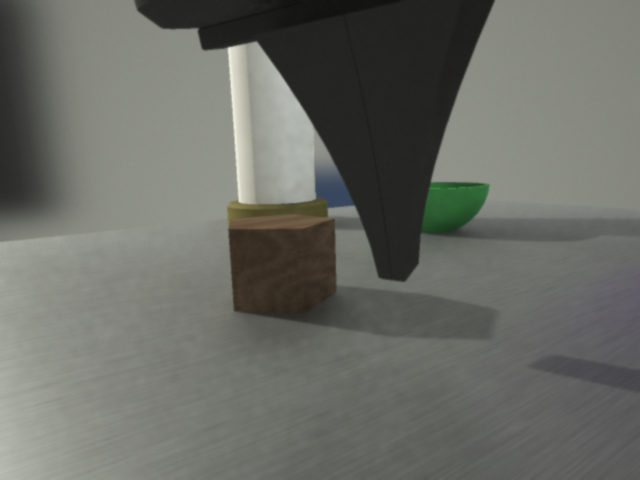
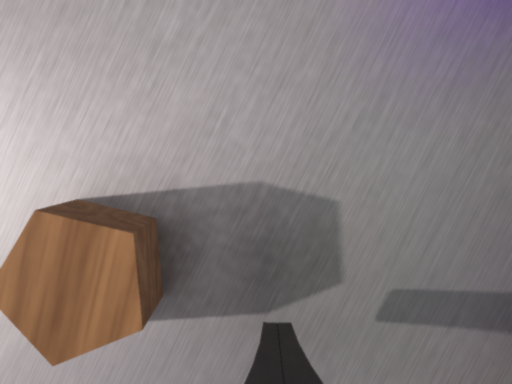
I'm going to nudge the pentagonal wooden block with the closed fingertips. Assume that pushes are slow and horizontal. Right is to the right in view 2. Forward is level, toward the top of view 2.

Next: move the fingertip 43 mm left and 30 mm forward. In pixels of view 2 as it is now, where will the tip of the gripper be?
(132, 239)

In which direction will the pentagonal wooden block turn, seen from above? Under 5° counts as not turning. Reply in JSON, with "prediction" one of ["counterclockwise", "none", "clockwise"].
{"prediction": "counterclockwise"}
